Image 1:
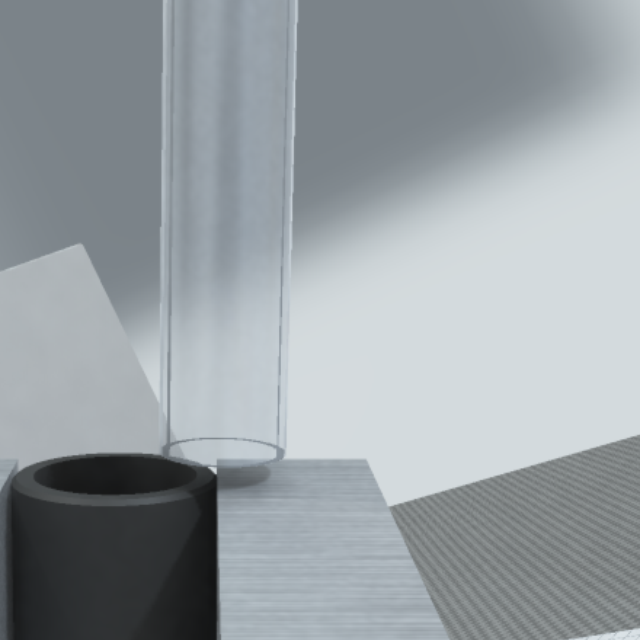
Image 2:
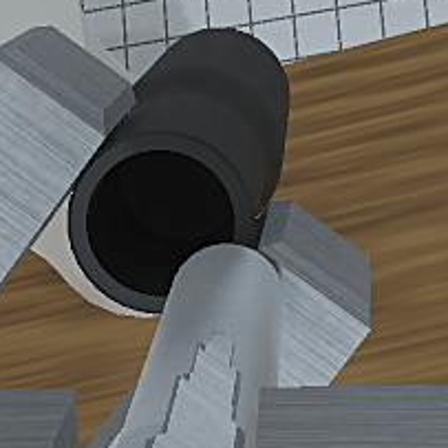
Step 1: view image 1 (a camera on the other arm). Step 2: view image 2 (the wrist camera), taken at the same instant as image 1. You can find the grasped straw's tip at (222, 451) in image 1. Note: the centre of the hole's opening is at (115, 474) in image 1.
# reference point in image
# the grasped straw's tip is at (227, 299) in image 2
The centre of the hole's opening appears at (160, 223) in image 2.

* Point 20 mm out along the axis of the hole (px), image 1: (114, 229)
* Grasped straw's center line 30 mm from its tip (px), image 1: (229, 70)
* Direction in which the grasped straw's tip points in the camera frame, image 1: [-0.02, 0.99, 0.16]
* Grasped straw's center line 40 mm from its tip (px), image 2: (199, 432)
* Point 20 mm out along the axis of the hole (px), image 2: (140, 266)
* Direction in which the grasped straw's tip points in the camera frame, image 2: [-0.02, -0.19, 0.98]
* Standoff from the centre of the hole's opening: 2.3 mm
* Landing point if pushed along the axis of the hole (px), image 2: (228, 294)
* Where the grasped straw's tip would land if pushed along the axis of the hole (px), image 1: (222, 479)

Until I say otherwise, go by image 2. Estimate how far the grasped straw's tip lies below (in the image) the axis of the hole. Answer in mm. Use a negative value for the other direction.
+6.5

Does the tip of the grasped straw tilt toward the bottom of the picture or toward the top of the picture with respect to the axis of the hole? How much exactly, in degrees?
Up, 1°
